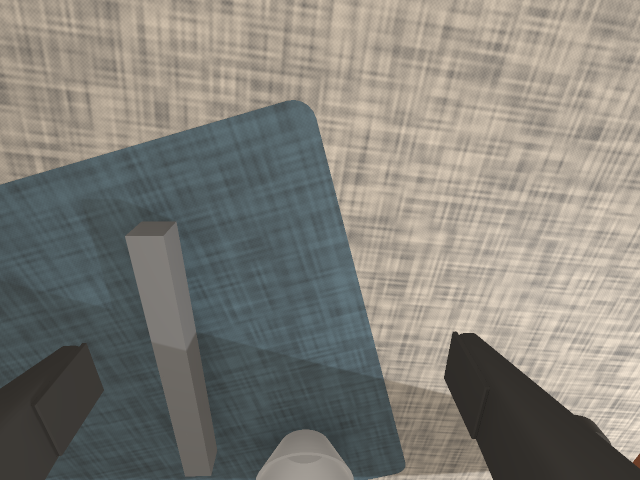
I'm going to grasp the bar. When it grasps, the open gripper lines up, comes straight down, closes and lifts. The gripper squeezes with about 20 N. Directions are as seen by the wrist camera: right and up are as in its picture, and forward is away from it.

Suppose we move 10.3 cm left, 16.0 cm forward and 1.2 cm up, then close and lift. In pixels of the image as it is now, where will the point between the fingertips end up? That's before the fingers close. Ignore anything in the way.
[160, 267]

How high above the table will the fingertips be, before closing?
1.3 cm

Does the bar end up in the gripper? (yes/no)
yes
